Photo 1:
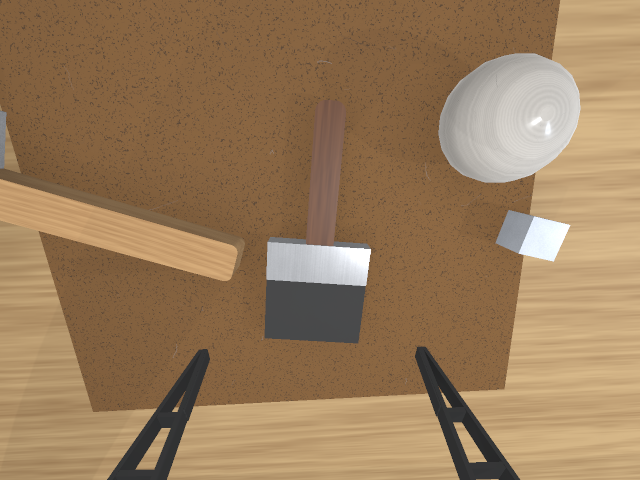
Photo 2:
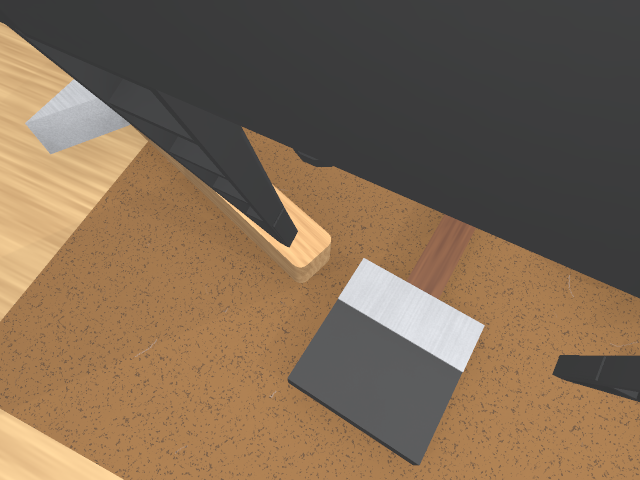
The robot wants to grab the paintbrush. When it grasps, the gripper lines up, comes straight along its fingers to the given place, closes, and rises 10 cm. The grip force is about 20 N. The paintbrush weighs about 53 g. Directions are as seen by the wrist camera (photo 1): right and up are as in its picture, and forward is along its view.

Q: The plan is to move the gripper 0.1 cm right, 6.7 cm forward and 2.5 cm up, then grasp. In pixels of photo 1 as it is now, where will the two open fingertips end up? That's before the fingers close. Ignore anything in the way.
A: (247, 279) and (386, 278)

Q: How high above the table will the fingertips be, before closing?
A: 0.6 cm

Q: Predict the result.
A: It's held firmly, and lifts cleanly.

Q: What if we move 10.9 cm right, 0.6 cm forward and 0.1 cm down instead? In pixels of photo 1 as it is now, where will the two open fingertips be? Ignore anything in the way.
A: (440, 351) and (635, 348)

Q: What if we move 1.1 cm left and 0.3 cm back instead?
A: (181, 356) and (392, 353)

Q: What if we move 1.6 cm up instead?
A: (208, 319) and (415, 317)

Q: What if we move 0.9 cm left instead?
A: (189, 354) and (396, 351)
